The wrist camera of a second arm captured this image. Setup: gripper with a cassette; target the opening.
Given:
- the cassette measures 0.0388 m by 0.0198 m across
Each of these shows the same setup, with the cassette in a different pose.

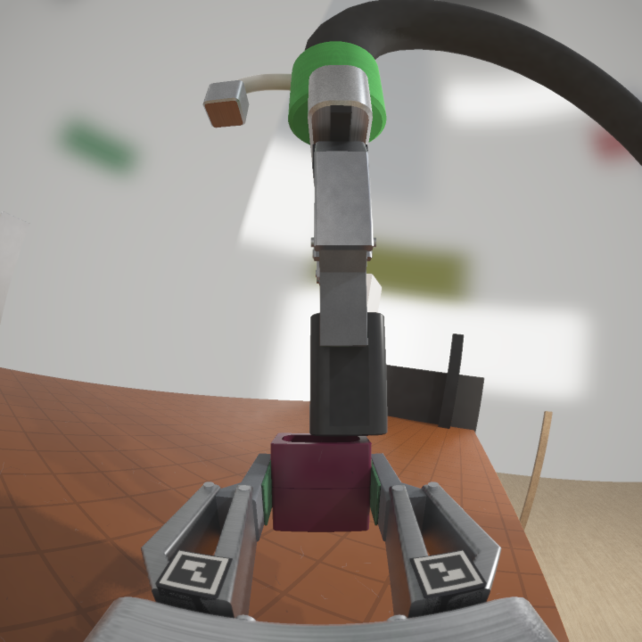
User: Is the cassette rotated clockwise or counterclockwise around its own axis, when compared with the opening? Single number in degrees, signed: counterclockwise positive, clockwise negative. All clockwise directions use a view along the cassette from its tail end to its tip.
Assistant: -2
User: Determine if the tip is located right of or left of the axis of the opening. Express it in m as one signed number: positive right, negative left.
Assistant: 0.014
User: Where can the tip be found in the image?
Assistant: (348, 434)
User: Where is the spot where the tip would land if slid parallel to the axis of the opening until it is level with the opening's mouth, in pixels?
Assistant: (348, 439)
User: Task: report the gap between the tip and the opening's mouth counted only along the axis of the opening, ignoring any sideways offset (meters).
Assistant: 0.003 m

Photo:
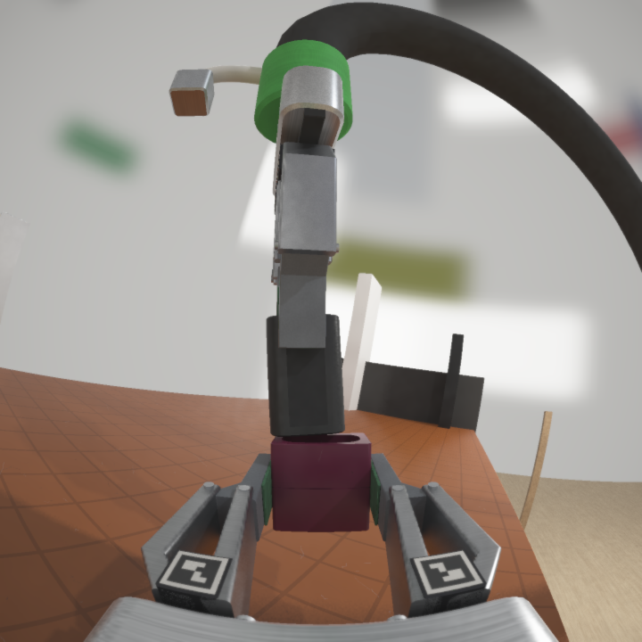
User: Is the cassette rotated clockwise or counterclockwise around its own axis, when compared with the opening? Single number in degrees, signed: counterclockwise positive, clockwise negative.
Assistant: 7
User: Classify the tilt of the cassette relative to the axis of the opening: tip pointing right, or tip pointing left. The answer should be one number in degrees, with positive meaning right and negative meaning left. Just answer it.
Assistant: 3
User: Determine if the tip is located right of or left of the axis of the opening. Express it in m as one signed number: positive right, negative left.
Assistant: -0.007
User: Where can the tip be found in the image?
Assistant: (307, 432)
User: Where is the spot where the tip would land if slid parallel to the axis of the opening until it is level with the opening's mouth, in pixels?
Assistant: (307, 436)
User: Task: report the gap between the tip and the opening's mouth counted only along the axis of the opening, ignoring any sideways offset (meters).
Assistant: 0.002 m
